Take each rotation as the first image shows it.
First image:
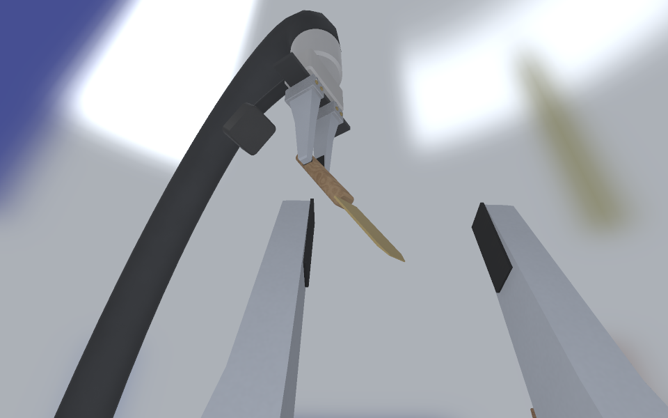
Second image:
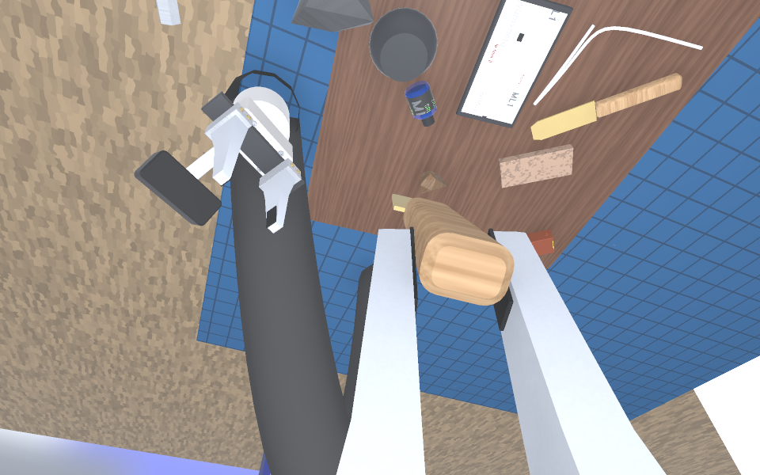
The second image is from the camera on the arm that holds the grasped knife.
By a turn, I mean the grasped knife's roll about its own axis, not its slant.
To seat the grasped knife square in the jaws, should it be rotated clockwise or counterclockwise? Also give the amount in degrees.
clockwise, 12°
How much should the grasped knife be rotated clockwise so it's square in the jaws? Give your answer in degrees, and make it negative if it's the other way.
12
